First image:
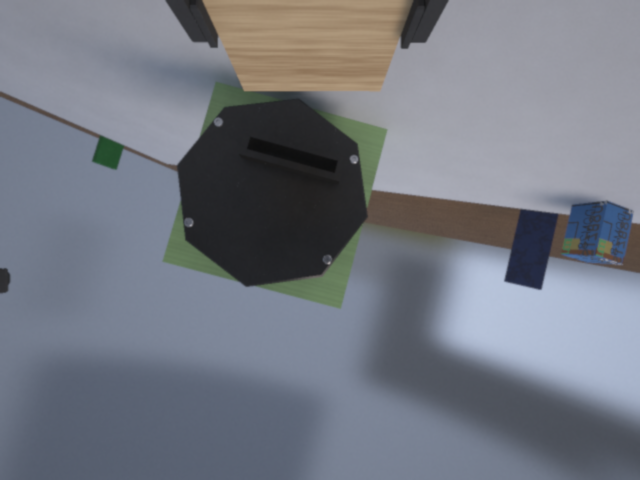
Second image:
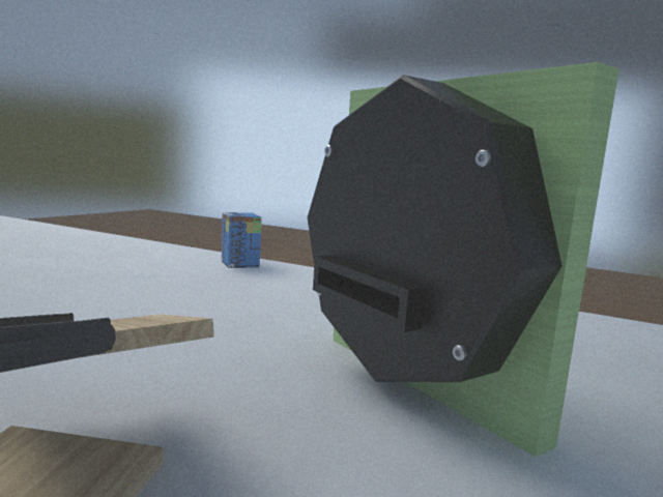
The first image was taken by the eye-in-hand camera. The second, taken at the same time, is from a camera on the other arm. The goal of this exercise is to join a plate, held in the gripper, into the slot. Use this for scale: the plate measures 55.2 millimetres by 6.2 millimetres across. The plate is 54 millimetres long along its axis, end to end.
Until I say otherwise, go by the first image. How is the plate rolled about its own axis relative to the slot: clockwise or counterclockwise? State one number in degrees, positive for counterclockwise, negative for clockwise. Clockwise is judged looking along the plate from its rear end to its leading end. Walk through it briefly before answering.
Across its leading end, its midline runs from [244, 83] to [380, 84]
Matched to the slot, that would run from [246, 66] to [378, 100]
So it's rolled about 15° counterclockwise
=> +15
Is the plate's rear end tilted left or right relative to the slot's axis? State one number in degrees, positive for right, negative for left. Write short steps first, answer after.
Leading end at [312, 83]
30 mm back along its center line: [309, 30]
If it were straight, that would be at [313, 30]
The difference has a component of 3.5 px left
At about 3.22 px/mm, that's 3.5 / 3.22 = 1.1 mm
Its rear end leans asin(1.1 / 30) = 2° that way, so its leading end points right
=> -2
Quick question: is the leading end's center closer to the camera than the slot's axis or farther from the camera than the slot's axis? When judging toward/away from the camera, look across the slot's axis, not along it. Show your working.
The first image: leading end at [312, 83], slot at [292, 154]
The second image: leading end at [183, 324], slot at [354, 289]
Let g be the gap along the axis, d the offset away from the first image's camera, and s the offset to the right in the first image
s ≈ 12.1 mm
In the first image it looks 26.3 mm out along the axis: 0.32 g + 0.94 d - 0.09 s = 26.3
In the second image it looks 63.9 mm out along the axis: 0.81 g - 0.01 d + 0.59 s = 63.9
Solving: g = 70.1 mm, d = 5.3 mm
=> Farther
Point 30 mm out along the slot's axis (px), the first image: [289, 136]
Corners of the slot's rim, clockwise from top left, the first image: [250, 136], [338, 160], [334, 173], [246, 149]
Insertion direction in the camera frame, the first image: [-0.03, 0.05, 1.00]
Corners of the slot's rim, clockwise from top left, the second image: [318, 266], [399, 297], [397, 318], [317, 283]
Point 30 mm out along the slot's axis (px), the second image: [293, 296]
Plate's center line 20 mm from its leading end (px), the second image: [127, 331]
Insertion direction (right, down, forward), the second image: [0.82, -0.05, 0.57]
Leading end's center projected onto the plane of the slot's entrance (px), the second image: [339, 304]
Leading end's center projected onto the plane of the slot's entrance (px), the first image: [311, 145]
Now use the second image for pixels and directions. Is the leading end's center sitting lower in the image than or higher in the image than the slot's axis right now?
Lower
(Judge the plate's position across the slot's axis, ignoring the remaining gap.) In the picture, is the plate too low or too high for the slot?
It's too low in the picture.
